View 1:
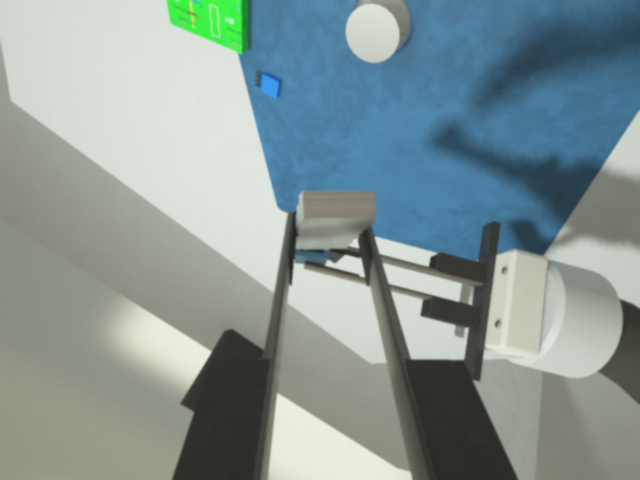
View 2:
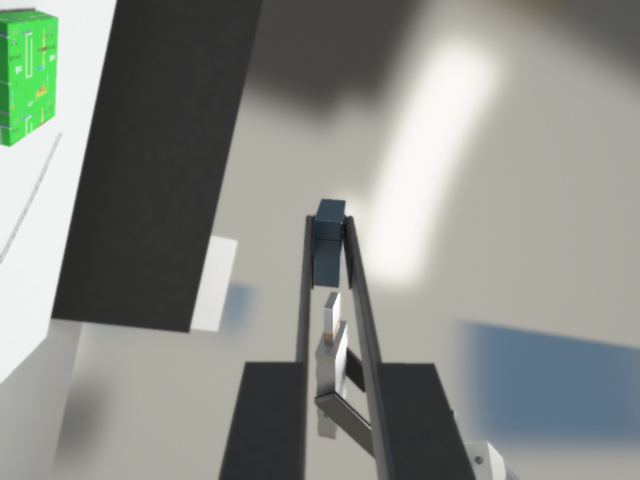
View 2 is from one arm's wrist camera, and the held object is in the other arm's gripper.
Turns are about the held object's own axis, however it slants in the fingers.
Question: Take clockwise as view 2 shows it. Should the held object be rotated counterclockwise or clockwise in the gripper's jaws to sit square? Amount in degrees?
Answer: Counterclockwise, 2°
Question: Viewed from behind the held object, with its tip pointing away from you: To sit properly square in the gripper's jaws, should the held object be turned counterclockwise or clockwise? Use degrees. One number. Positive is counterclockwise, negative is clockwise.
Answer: -2
